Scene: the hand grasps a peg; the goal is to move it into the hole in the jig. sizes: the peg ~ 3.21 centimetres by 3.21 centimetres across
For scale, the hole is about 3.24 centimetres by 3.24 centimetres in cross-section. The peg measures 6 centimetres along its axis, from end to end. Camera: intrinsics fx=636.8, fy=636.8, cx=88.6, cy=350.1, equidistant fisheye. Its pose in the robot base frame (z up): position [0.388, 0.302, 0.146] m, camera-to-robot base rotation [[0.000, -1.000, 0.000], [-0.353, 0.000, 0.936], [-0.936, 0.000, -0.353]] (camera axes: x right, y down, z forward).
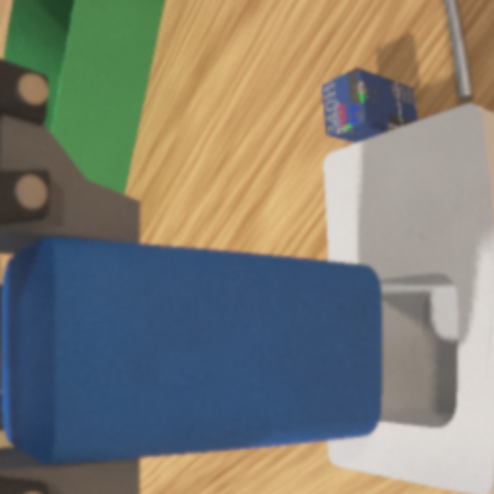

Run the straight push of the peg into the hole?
Yes. It's lined up and straight, so slide it straight in.

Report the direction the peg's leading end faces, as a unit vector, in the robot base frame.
[0.00, 0.00, -1.00]

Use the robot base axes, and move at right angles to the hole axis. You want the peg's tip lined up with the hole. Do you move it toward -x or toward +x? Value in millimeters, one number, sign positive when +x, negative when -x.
0.0

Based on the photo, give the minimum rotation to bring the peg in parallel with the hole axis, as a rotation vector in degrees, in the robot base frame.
[0, 0, 0]

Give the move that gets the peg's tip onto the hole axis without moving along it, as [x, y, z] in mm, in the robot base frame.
[0.0, 0.0, 0.0]
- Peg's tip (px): (324, 350)
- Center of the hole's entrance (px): (400, 350)
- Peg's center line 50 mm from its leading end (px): (87, 350)
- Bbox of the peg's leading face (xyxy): [275, 260, 380, 440]
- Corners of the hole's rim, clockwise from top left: (350, 283), (456, 270), (456, 431), (350, 418)
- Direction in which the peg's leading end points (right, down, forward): [0.94, 0.00, 0.35]
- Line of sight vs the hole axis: 41°
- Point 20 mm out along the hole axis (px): (336, 350)
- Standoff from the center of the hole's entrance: 23.3 mm
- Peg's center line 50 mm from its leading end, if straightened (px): (87, 350)
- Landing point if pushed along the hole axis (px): (400, 350)
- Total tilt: 0°
